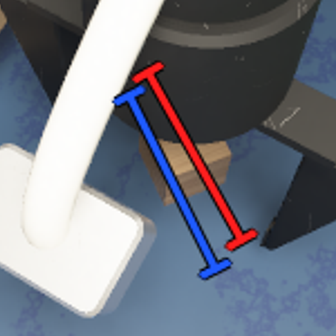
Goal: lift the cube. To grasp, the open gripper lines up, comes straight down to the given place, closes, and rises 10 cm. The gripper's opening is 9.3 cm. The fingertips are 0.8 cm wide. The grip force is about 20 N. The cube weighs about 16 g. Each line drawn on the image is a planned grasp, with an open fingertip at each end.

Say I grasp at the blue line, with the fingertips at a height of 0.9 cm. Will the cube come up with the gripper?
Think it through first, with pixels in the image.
Open fingertips: (129, 95) and (215, 268)
Way in: clear.
The fingers overlap it by 2.1 cm from their tips.
Width at the pads: 3.0 cm
Once gripped, the pads press on it head-on.
Weight: about 16 g
Center of mass: (183, 152), 0.9 cm horizontally from the middle of where it's gripped
The pads can hold that.
Answer: Yes
